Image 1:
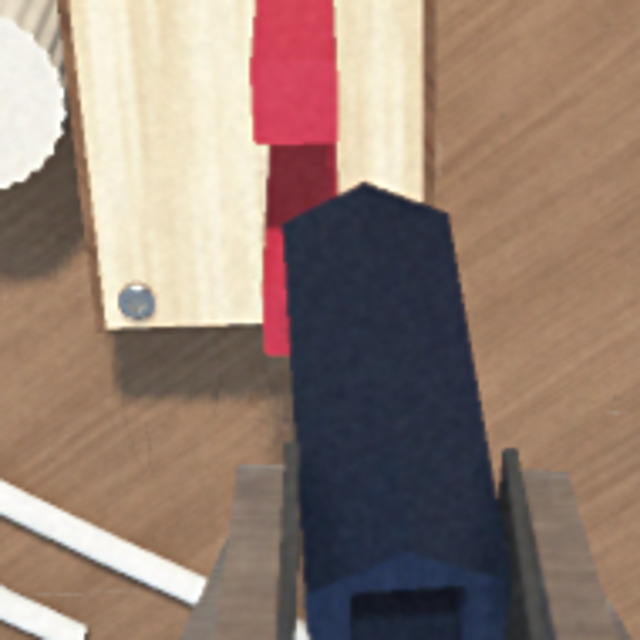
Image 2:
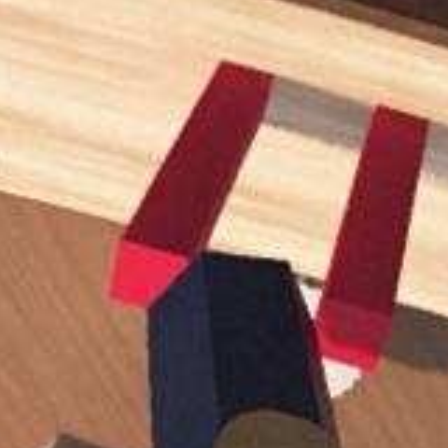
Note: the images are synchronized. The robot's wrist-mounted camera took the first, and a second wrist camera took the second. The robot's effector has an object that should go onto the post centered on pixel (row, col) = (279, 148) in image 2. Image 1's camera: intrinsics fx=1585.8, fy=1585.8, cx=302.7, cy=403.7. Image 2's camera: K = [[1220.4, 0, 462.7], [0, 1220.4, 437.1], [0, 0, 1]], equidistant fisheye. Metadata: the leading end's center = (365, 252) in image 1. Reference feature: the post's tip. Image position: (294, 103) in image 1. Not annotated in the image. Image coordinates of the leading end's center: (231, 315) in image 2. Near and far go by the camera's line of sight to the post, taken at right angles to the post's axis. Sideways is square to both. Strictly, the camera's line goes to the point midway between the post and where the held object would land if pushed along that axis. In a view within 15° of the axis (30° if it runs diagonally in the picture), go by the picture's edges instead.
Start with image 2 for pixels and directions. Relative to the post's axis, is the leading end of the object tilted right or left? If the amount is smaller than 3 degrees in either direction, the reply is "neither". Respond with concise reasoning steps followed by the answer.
Leading end at (231, 315)
10 mm back along its center line: (238, 369)
If it were straight, that would be at (212, 367)
The difference has a component of 24.4 px right
At about 9.02 px/mm, that's 24.4 / 9.02 = 2.7 mm
Its tail end leans asin(2.7 / 10) = 16° that way, so its leading end points left
Answer: left

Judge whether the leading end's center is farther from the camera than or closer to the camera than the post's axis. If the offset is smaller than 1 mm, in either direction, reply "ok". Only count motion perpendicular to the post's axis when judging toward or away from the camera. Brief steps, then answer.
Image 2: leading end at (231, 315), post at (148, 279)
Image 1: leading end at (365, 252), post at (294, 103)
Let g be the gap along the axis, d the offset away from image 2's camera, and s the offset to the right in image 2
s ≈ 11.2 mm
In image 2 it looks -0.3 mm out along the axis: 0.61 g + 0.79 d - 0.05 s = -0.3
In image 1 it looks 7.7 mm across the axis (right is positive): -0.99 d - 0.1 s = 7.7
Solving: g = 12.0 mm, d = -8.9 mm
Answer: closer
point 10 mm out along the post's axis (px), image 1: (294, 138)
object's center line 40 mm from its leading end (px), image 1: (399, 554)
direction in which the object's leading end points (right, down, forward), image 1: [-0.05, -0.74, 0.67]
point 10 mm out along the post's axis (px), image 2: (126, 324)
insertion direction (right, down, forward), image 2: [0.06, -0.65, 0.76]
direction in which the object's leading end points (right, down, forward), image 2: [-0.22, -0.67, 0.71]
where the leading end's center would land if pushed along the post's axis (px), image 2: (251, 260)
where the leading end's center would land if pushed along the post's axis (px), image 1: (361, 205)

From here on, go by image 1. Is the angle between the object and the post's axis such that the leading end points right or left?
left

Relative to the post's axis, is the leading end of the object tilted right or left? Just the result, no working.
left
